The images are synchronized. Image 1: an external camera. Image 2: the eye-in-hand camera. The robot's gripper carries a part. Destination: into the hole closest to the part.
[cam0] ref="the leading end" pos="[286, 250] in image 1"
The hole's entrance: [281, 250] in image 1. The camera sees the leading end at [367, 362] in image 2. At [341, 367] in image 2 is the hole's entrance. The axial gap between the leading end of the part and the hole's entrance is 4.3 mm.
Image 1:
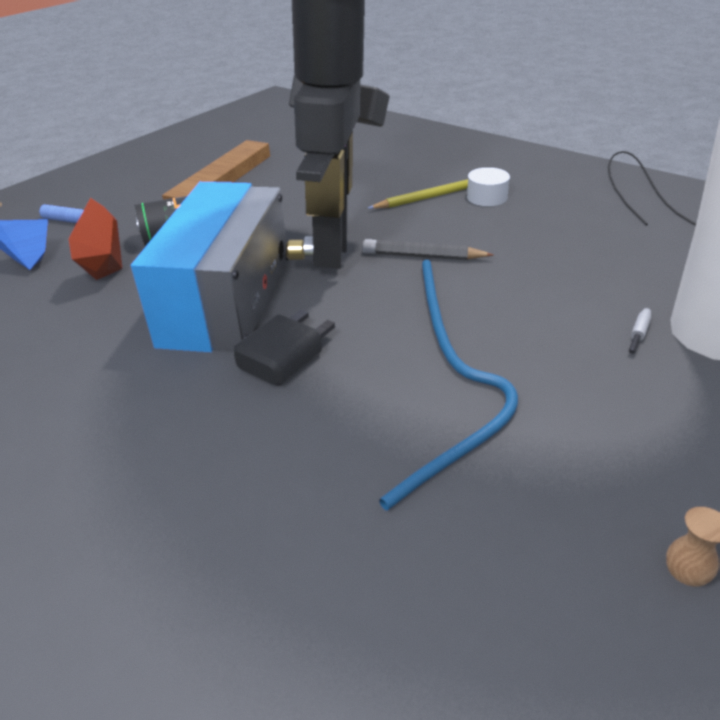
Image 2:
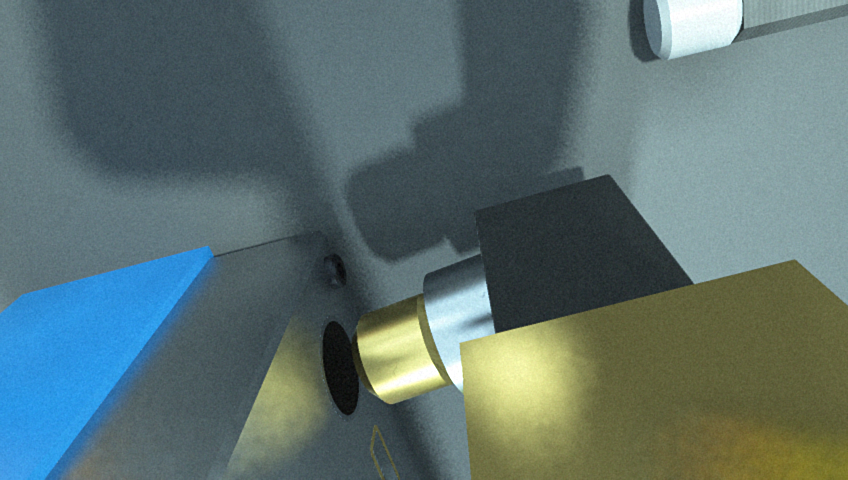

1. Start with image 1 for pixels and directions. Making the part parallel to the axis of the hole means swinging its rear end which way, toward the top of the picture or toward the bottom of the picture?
down

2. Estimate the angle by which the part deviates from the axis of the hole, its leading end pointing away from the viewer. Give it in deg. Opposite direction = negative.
-7

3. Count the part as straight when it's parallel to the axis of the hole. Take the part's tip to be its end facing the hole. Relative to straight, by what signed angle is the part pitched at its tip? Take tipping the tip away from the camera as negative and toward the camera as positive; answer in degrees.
+7°

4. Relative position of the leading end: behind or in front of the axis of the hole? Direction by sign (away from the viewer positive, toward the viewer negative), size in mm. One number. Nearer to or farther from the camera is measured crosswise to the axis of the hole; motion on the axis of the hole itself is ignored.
-0.1
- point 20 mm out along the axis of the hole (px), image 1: [307, 251]
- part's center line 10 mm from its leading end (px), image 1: [300, 249]
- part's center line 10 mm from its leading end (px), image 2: [426, 342]
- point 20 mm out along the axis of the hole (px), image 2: [465, 341]
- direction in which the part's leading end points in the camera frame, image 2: [-0.91, 0.35, 0.24]
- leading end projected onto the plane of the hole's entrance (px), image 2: [341, 367]
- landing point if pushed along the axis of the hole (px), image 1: [281, 249]
